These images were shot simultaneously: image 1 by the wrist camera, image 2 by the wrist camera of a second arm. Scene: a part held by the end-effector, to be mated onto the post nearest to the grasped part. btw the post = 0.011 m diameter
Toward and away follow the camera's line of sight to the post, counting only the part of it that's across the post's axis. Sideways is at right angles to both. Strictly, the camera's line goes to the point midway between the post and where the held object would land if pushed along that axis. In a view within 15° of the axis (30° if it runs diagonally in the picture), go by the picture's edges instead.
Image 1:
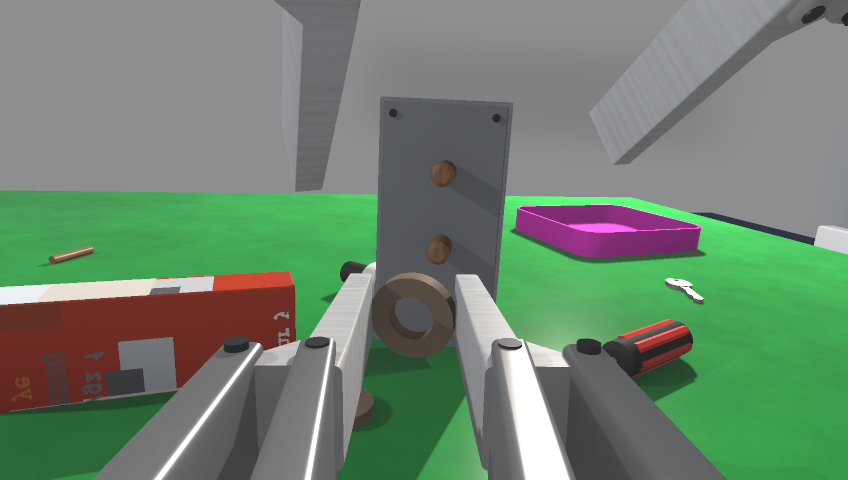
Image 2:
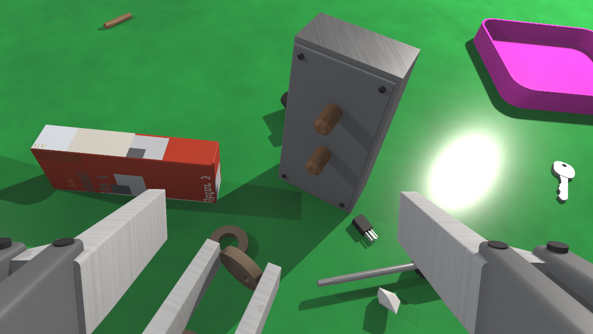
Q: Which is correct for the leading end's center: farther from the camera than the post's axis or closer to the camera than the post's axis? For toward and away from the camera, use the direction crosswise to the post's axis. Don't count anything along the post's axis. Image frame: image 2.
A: closer

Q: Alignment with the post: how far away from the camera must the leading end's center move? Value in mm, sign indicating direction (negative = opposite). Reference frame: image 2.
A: +1

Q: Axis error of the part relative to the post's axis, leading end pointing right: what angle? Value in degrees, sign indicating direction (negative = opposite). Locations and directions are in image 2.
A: +7

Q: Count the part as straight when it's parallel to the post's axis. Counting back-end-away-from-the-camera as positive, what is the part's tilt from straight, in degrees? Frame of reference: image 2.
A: 5 degrees
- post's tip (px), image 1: (437, 254)
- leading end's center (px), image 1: (415, 311)
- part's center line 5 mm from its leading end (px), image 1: (411, 318)
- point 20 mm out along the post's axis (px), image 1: (433, 266)
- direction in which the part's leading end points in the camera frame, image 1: [0.26, -0.28, 0.92]
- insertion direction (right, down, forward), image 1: [0.12, -0.23, 0.97]
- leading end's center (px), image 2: (245, 264)
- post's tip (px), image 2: (311, 170)
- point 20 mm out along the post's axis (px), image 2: (296, 192)
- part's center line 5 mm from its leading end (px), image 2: (239, 271)
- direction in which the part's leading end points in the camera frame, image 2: [0.61, -0.61, 0.51]
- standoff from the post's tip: 76 mm
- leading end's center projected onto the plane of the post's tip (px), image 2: (311, 169)
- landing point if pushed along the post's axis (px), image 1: (437, 251)
